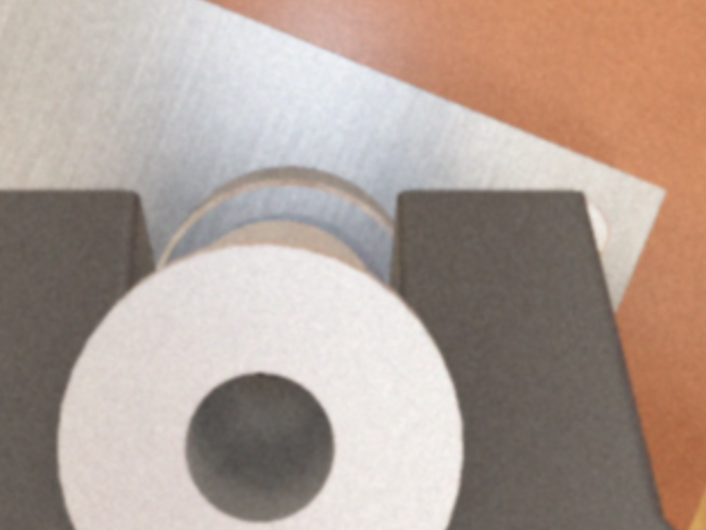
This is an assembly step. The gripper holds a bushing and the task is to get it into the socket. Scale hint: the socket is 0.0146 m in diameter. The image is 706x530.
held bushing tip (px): (277, 325)
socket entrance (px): (285, 318)
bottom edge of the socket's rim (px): (285, 424)
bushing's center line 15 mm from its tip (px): (269, 382)
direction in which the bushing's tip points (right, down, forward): [0.00, 0.00, 1.00]
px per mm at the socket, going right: 14.5
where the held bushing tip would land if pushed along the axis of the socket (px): (282, 295)
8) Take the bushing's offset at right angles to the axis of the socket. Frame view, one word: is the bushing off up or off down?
up
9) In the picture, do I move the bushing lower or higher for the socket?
Move it lower in the picture.
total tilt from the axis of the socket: 0 degrees
